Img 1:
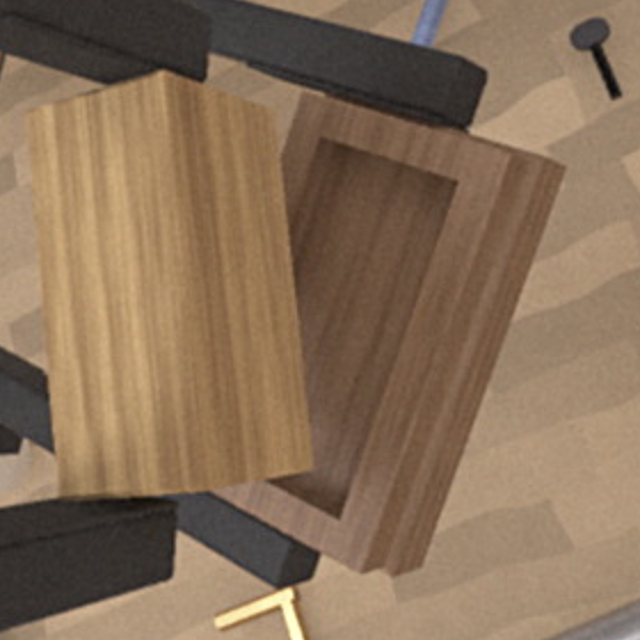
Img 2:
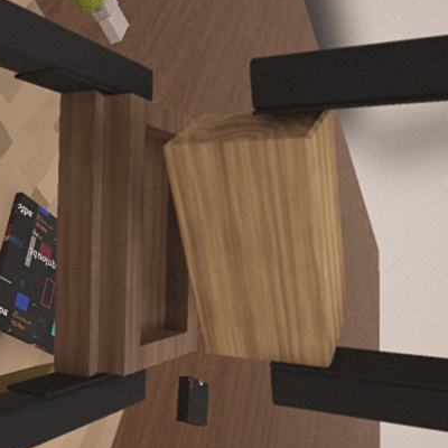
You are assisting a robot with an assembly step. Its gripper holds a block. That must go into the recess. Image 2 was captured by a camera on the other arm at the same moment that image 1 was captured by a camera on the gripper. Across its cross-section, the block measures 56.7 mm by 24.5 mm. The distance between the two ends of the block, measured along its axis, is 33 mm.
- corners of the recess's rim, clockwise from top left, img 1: [320, 135], [459, 180], [339, 520], [214, 454]
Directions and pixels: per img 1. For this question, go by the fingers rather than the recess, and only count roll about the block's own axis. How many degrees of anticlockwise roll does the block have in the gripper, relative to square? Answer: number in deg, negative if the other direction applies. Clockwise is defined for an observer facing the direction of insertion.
11
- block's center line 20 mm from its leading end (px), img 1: [159, 293]
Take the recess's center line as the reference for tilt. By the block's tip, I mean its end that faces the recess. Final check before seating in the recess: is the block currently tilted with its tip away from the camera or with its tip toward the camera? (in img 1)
It is tilted with its tip 2° away from the camera.
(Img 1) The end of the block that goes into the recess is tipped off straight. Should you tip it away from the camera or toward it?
toward
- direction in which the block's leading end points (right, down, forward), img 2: [-0.90, -0.02, 0.44]
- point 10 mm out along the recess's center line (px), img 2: [199, 236]
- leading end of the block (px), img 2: [202, 235]
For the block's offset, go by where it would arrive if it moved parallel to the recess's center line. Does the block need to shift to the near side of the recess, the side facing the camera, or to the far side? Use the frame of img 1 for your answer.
near
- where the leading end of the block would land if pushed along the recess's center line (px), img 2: [149, 233]
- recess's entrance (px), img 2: [168, 235]
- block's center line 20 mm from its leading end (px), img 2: [278, 236]
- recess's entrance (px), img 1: [329, 325]
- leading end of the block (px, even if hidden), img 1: [230, 298]
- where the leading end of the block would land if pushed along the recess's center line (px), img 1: [281, 303]
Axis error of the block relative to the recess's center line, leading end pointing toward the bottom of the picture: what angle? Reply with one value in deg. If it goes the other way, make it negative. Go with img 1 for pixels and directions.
-1
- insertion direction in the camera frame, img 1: [0.54, 0.05, 0.84]
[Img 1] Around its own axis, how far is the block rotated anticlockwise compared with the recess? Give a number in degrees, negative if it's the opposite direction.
28
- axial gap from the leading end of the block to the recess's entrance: 16.2 mm
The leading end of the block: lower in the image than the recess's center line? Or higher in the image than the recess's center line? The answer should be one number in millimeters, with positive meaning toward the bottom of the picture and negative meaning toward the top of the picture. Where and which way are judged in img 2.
-0.3
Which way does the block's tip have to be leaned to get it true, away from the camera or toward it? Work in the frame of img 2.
Away
